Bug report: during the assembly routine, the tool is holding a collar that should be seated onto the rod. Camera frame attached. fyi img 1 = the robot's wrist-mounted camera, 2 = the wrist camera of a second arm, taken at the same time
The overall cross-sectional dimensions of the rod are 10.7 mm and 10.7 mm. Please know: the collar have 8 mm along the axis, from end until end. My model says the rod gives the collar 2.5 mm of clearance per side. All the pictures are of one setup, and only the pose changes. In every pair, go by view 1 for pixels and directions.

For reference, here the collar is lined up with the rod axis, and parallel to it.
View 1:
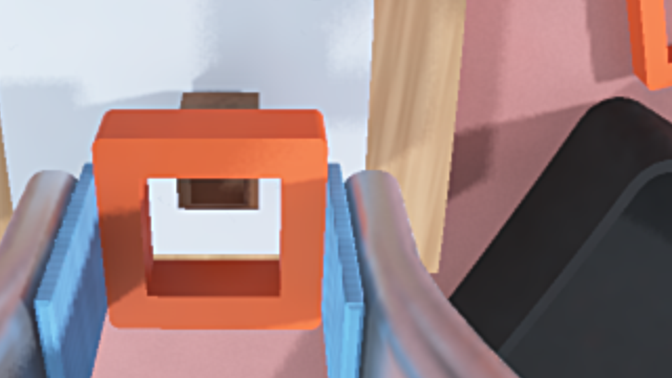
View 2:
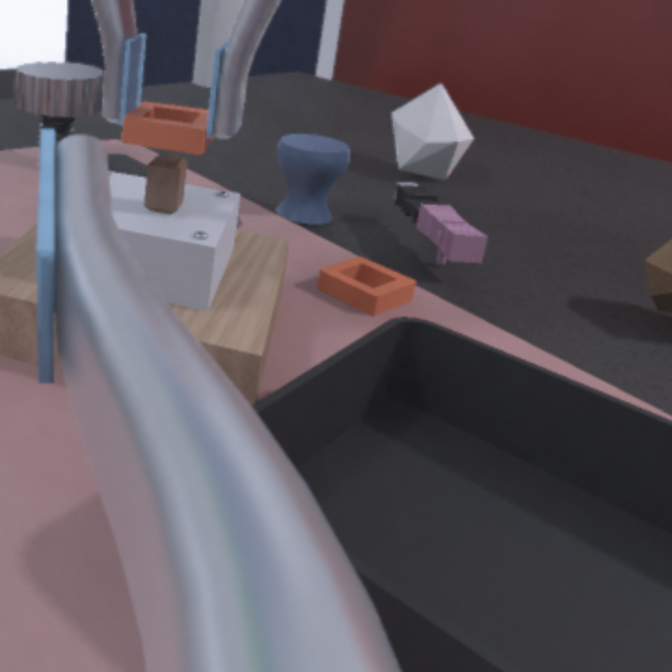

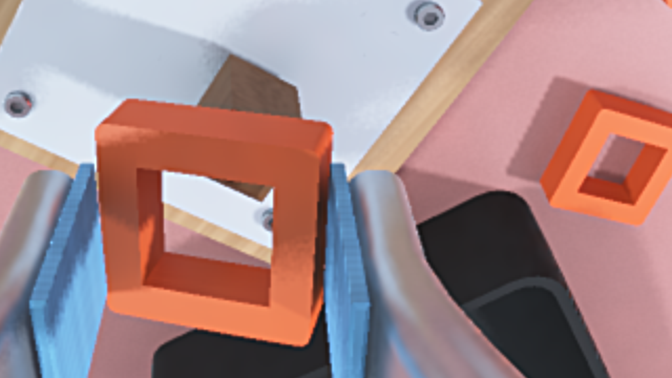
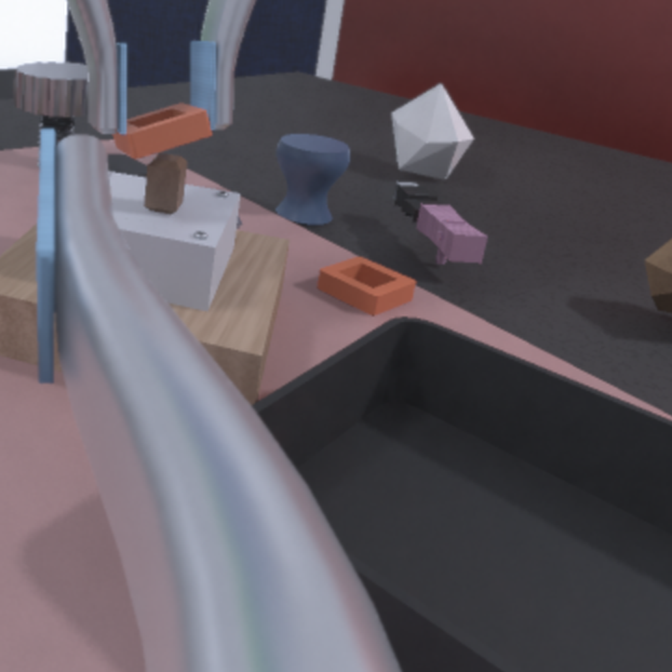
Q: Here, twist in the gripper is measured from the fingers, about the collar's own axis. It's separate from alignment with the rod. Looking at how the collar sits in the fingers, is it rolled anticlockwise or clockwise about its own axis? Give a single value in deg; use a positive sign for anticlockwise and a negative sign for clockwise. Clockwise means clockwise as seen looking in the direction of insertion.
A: -1
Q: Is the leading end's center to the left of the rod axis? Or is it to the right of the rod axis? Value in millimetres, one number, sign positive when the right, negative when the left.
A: -3.1
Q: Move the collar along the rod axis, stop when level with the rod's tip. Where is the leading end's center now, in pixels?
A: (223, 178)

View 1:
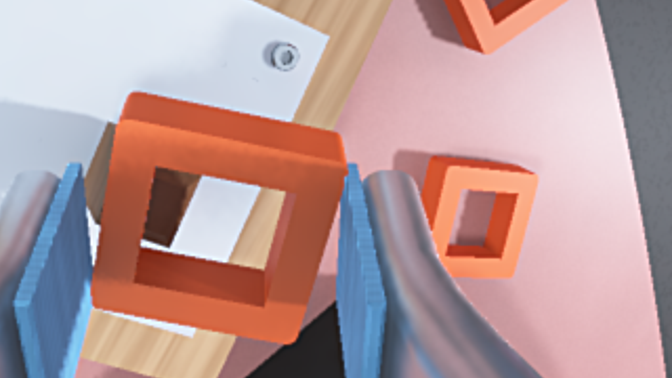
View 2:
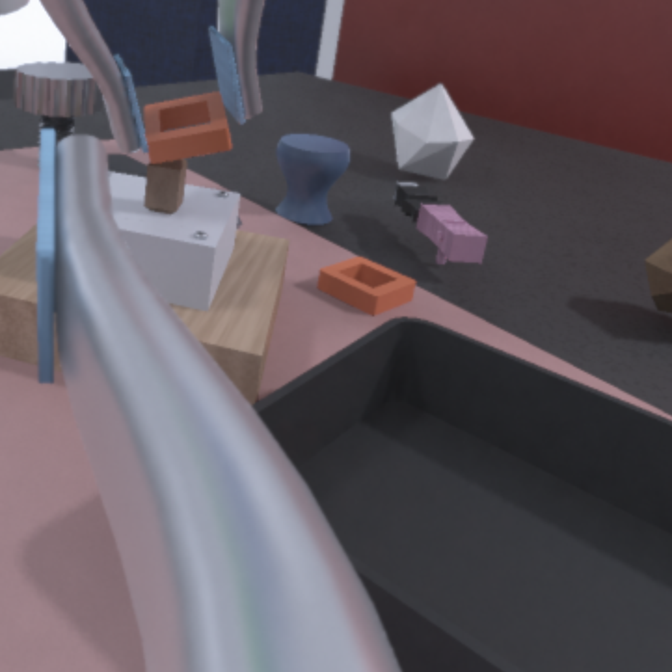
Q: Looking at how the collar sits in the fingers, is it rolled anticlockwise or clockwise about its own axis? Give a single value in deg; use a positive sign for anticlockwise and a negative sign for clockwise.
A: -13
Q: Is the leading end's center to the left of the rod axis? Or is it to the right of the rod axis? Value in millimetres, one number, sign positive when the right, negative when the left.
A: 6.4
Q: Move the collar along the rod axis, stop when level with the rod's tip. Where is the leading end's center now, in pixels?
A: (201, 188)

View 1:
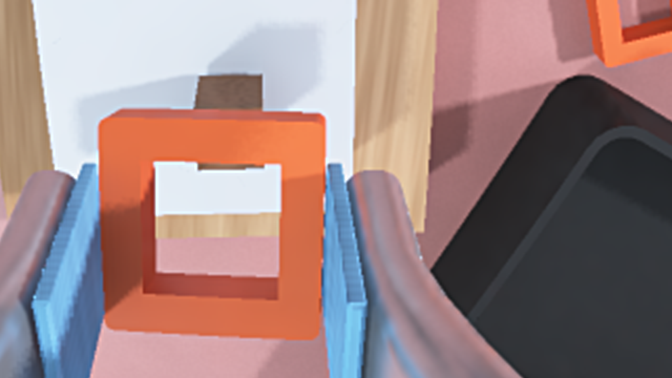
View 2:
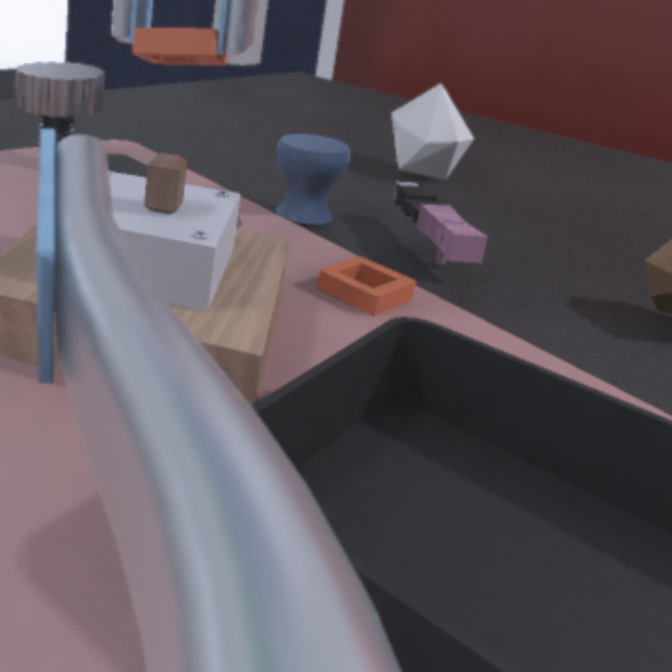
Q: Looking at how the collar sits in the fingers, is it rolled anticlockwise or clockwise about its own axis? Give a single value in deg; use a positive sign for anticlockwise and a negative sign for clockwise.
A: -1
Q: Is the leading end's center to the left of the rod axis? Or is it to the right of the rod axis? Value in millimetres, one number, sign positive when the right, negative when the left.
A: -0.7
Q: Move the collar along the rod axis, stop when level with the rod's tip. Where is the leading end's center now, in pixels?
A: (227, 110)

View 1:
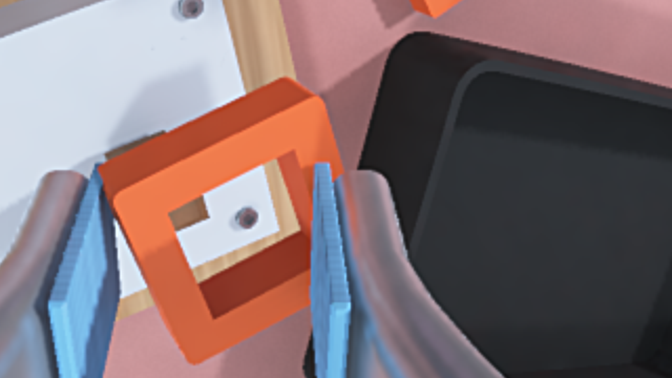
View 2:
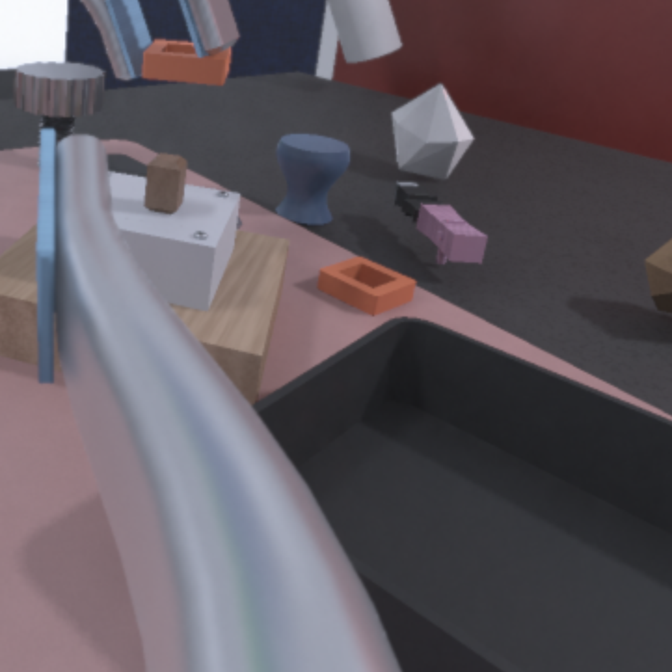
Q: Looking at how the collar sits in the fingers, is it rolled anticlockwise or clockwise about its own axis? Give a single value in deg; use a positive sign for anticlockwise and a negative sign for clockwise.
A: 18
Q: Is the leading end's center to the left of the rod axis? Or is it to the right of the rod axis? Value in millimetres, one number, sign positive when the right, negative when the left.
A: -1.5
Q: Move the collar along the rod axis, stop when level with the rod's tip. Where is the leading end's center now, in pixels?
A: (161, 140)

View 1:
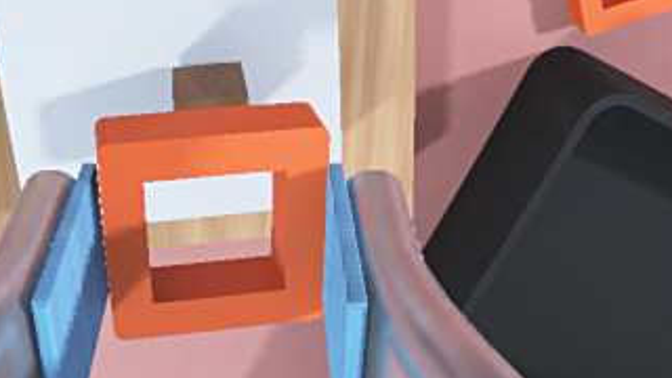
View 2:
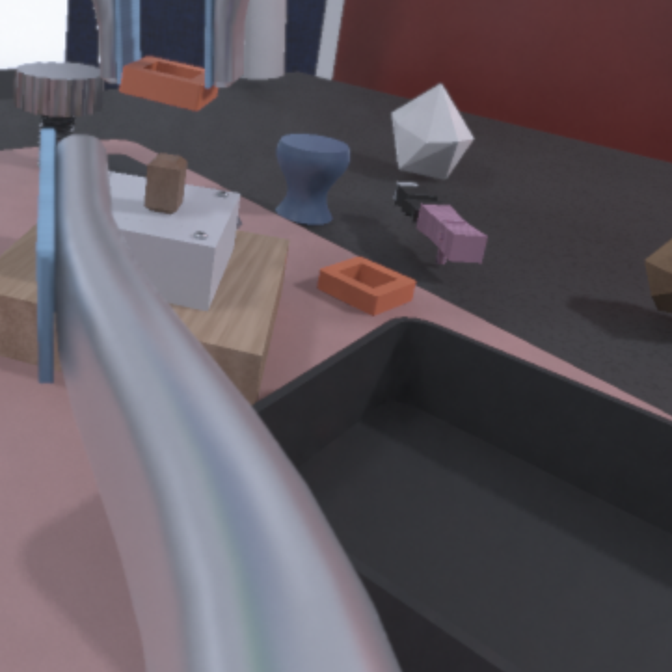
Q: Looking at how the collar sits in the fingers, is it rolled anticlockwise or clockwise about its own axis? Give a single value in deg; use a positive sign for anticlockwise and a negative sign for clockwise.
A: 0
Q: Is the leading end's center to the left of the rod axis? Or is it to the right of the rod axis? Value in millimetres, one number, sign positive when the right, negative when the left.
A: -1.8
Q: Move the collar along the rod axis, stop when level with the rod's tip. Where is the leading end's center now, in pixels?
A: (200, 135)
